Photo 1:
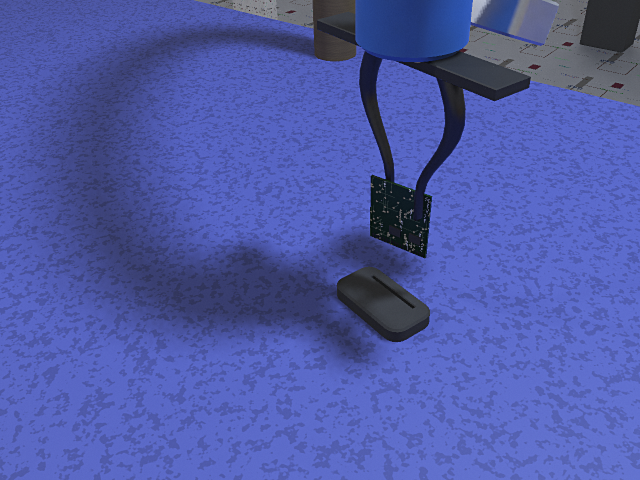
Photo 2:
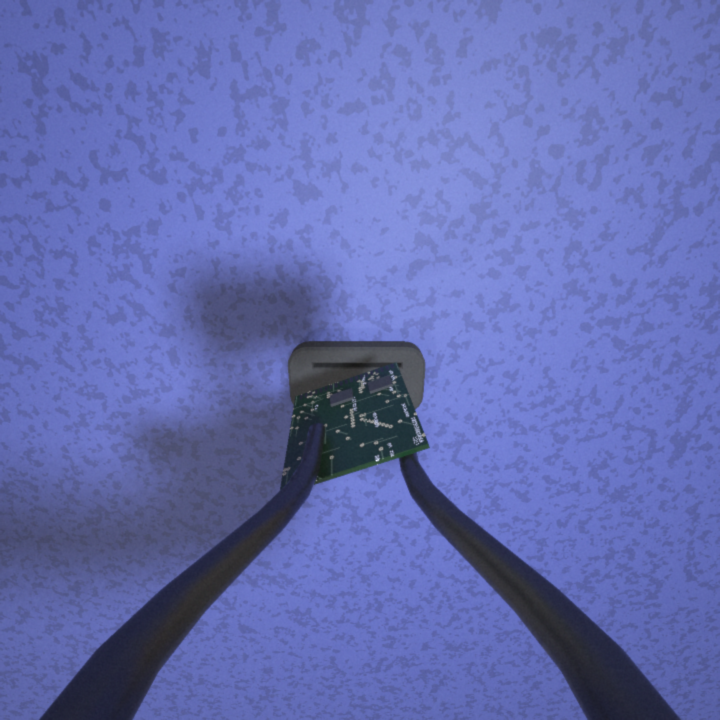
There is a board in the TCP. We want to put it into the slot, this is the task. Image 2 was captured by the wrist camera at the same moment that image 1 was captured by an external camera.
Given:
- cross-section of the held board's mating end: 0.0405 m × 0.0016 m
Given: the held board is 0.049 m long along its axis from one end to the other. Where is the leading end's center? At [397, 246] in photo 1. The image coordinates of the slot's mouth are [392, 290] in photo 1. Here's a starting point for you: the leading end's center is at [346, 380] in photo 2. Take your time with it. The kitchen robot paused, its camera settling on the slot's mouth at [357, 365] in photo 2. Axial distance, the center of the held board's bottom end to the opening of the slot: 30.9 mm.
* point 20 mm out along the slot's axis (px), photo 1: [393, 267]
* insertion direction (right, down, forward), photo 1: [0.03, 0.81, 0.58]
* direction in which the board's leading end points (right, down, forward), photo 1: [0.03, 0.75, 0.66]
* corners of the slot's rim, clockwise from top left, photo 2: [312, 363], [401, 363], [401, 367], [313, 367]
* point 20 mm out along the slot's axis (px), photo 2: [357, 384]
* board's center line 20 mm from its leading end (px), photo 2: [348, 409]
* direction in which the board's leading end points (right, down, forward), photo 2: [-0.08, -0.42, 0.90]
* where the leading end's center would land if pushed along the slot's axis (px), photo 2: [348, 352]
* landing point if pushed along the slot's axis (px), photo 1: [395, 283]
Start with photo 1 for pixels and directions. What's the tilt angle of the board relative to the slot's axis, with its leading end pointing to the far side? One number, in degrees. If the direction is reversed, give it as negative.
+6
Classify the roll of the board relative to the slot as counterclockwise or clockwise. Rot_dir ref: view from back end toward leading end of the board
counterclockwise
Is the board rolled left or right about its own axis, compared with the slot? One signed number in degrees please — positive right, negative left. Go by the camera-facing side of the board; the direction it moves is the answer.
+19
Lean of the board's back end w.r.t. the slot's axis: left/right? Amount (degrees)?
0 deg
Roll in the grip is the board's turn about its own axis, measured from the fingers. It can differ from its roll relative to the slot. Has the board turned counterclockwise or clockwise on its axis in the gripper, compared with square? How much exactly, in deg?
19 deg counterclockwise
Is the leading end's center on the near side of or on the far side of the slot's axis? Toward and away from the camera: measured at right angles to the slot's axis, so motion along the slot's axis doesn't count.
far side
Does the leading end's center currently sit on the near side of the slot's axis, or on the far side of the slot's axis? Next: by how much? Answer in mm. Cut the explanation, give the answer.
7 mm to the far side
